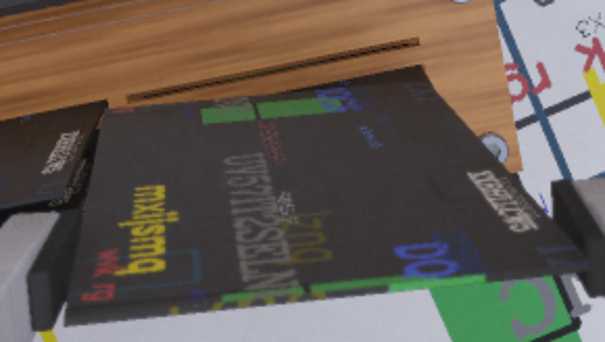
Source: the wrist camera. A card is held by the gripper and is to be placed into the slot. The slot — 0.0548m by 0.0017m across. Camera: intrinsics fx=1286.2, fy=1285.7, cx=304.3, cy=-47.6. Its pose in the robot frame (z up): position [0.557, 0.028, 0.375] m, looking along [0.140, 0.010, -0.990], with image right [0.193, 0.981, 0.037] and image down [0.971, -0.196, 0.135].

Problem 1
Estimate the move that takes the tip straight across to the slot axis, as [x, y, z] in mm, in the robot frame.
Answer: [0.7, 1.1, 0.0]
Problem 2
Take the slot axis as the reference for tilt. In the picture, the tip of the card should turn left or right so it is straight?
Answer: right
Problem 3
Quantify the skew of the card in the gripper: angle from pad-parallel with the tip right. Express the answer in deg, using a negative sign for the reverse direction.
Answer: -6.3
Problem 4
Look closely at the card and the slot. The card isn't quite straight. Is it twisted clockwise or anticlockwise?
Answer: clockwise
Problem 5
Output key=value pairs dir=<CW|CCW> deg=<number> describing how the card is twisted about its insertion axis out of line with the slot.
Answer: dir=CW deg=7.4
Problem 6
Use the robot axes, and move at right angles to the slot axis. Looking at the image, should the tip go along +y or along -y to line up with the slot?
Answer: +y
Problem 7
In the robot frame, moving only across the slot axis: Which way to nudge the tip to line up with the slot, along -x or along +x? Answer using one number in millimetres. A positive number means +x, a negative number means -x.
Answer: +0.7
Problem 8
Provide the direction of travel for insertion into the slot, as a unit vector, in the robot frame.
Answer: [0.00, 0.00, -1.00]
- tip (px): (267, 96)
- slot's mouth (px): (273, 70)
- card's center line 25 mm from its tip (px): (280, 136)
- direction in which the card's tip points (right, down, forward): [-0.11, -0.12, 0.99]
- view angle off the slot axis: 13.0°
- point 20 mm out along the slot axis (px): (274, 97)
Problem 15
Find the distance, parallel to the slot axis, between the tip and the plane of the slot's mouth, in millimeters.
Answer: Unclear from nearly end-on: roughly 7 to 32 mm. A look from the side would settle it.
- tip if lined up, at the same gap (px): (274, 99)
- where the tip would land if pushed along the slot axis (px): (266, 67)
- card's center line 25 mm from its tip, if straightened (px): (268, 138)
